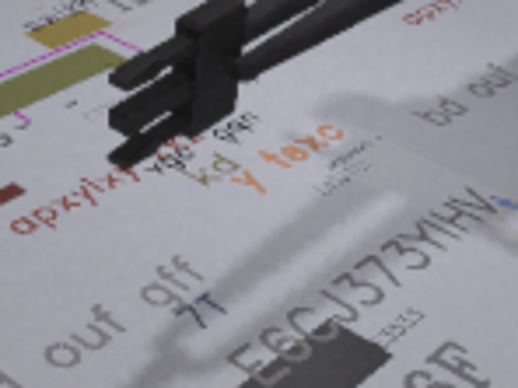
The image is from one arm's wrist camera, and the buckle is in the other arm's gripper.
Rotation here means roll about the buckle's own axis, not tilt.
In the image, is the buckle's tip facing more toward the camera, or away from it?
Toward

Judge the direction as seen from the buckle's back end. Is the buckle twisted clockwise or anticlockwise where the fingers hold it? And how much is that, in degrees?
15.1° anticlockwise

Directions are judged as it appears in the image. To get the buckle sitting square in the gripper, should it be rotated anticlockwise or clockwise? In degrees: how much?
15.1° anticlockwise

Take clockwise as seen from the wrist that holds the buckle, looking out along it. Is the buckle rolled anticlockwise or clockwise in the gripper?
Anticlockwise

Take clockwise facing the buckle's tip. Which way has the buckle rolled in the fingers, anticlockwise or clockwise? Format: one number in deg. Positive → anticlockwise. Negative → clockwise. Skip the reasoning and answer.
-15.1
